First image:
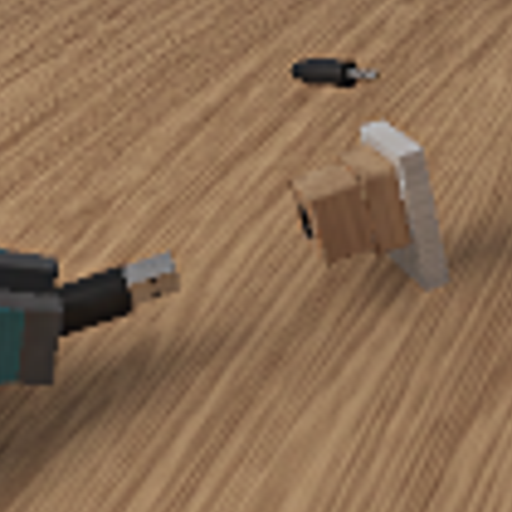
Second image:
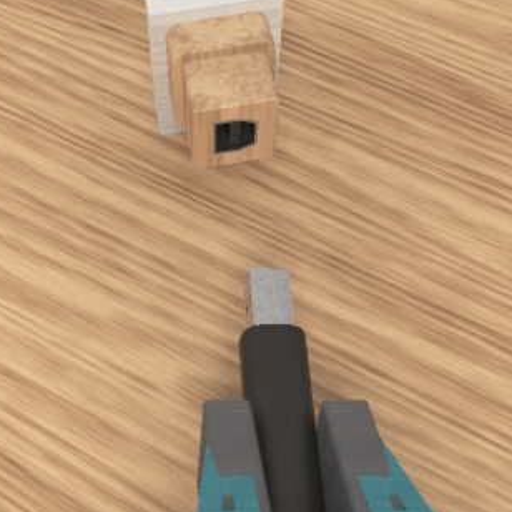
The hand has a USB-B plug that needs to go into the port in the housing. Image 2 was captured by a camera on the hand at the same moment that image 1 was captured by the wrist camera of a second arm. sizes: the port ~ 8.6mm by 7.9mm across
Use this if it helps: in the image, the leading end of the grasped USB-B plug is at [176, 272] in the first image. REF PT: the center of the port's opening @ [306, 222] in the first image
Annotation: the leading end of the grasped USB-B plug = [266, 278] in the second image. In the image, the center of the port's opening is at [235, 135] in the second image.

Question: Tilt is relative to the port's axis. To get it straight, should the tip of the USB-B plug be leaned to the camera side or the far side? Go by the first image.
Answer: Lean it 6.4° to the far side.

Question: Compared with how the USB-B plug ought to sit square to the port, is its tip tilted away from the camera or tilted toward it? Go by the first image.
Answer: Toward it

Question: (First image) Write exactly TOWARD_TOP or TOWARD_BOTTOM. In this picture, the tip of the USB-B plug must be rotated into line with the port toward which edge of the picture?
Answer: TOWARD_TOP

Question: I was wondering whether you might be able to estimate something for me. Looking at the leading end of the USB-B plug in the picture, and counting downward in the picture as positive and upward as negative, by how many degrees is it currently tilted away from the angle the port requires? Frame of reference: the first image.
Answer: +2.1°

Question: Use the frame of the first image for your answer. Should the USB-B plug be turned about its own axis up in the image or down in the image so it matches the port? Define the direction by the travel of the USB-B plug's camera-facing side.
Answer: Up

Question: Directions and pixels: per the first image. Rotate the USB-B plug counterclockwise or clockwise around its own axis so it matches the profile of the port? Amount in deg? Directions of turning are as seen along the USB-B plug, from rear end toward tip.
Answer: 5.9 degrees counterclockwise

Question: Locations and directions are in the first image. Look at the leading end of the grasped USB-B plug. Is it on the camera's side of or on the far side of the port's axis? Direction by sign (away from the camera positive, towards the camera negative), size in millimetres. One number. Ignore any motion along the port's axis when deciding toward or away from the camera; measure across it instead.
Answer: 0.6

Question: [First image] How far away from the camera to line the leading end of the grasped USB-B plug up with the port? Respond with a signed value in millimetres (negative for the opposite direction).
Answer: -0.6
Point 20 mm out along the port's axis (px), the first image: [229, 250]
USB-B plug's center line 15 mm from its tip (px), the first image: [116, 292]
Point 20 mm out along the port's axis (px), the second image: [254, 216]
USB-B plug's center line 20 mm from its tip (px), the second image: [275, 377]
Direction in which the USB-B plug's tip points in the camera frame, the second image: [-0.01, -0.88, 0.47]
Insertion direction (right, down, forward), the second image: [-0.13, -0.87, 0.48]
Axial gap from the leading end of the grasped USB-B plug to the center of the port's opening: 33.6 mm
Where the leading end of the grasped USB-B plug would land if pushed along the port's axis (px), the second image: [233, 138]
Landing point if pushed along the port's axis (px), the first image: [306, 224]
